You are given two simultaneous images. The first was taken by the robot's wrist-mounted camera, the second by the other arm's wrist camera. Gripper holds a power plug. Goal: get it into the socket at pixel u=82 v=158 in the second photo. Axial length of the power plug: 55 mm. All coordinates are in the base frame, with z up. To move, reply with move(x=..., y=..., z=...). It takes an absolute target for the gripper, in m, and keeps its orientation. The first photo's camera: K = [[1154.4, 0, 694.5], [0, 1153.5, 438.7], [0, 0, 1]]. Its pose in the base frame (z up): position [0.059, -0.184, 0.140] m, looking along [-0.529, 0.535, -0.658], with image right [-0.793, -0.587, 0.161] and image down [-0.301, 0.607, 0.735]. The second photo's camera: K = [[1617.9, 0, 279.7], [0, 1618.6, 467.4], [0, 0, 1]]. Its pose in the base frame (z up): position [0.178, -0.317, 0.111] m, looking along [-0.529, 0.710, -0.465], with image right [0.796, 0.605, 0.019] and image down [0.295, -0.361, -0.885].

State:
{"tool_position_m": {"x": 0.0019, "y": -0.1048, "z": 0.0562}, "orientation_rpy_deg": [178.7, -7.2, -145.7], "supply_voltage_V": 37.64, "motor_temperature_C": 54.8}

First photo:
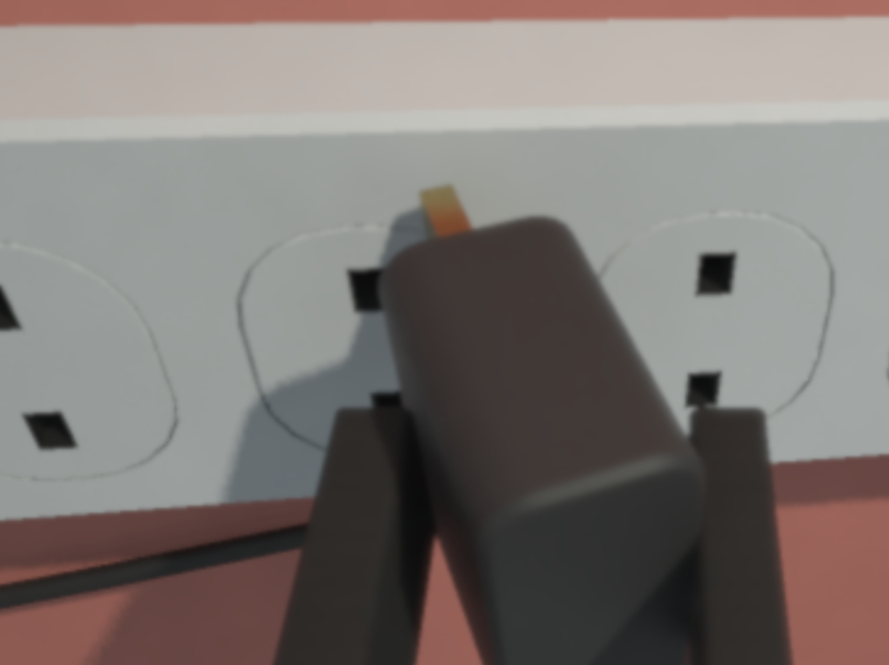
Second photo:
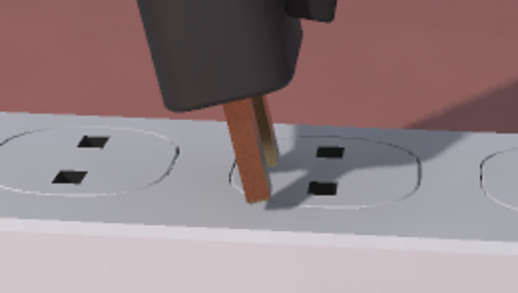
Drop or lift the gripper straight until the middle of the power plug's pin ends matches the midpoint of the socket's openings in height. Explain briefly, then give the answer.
Now at {"x": 0.0019, "y": -0.1048, "z": 0.0562}
Move by {"x": 0.0000, "y": 0.0000, "z": -0.0022}
x: 0.0019 + 0.0000 = 0.0019
y: -0.1048 + 0.0000 = -0.1048
z: 0.0562 - 0.0022 = 0.0540
Answer: move(x=0.0019, y=-0.1048, z=0.0540)
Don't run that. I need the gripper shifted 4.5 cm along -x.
move(x=-0.0431, y=-0.1048, z=0.0562)
